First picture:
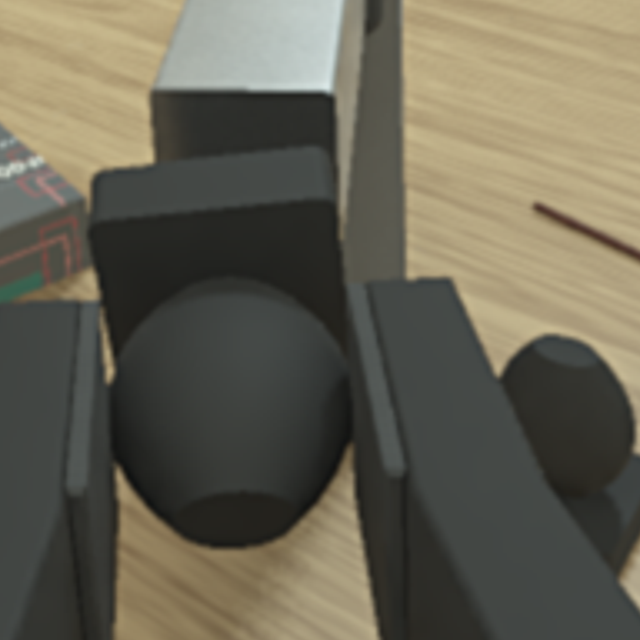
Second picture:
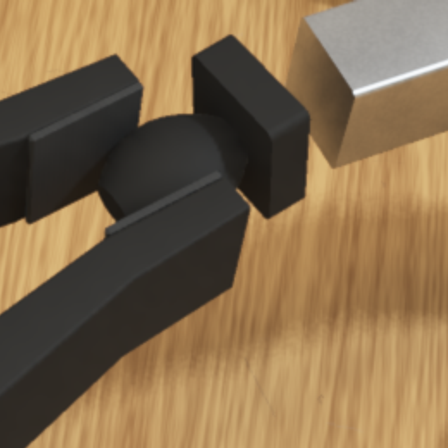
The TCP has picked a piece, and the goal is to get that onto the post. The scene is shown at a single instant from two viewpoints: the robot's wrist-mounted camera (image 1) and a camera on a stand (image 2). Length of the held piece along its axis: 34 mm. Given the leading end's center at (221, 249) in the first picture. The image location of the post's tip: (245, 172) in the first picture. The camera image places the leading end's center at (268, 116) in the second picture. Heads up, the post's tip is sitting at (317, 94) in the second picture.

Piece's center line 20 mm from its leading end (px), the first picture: (228, 393)
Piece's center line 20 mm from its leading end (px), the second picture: (177, 170)
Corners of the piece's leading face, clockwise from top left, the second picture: (229, 29), (312, 113), (306, 201), (229, 119)
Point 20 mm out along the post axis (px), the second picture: (218, 126)
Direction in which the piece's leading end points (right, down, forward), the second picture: [0.85, -0.51, 0.13]
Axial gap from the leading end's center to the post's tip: 8 mm
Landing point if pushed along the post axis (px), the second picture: (308, 103)
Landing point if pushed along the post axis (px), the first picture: (231, 206)
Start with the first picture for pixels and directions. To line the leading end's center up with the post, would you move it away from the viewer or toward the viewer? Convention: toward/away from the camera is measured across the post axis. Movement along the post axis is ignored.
Toward
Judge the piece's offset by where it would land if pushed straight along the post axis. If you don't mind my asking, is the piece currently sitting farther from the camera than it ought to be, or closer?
farther
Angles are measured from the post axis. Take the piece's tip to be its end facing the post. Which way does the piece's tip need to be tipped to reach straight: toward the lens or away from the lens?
Away from the lens, by 4°.
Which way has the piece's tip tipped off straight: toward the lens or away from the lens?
Toward the lens, by 4°.
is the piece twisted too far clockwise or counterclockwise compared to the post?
counterclockwise
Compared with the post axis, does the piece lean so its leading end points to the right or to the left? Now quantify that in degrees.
11° left
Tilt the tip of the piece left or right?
Right
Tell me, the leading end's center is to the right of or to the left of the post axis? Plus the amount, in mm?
1 mm left
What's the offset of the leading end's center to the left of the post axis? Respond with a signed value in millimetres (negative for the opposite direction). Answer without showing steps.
1
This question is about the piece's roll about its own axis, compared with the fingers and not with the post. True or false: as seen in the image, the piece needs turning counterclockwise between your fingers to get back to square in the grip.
False
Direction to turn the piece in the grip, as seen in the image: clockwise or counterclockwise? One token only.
clockwise
